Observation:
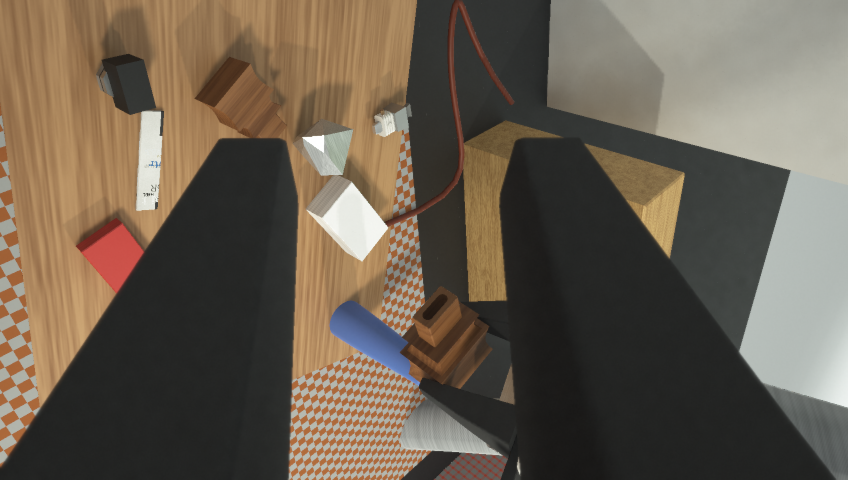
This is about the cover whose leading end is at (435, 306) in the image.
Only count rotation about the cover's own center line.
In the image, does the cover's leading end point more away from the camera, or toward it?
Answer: toward
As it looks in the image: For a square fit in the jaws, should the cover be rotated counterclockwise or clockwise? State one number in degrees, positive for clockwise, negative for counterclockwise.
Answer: -16
